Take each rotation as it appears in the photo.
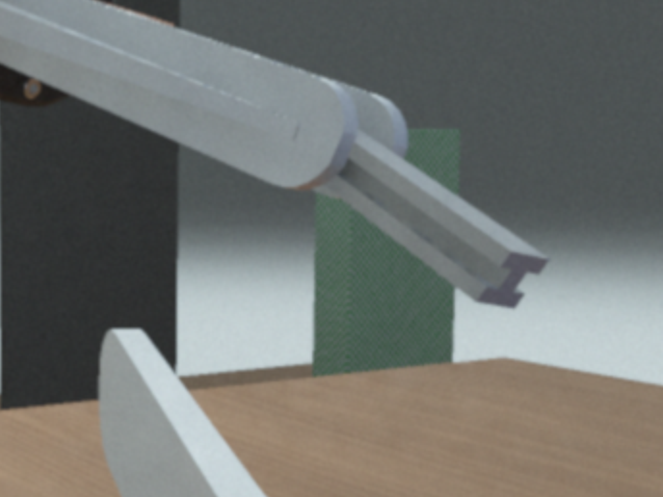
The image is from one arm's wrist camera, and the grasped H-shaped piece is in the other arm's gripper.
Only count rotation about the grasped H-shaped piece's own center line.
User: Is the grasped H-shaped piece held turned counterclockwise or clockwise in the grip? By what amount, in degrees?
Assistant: counterclockwise, 2.0°
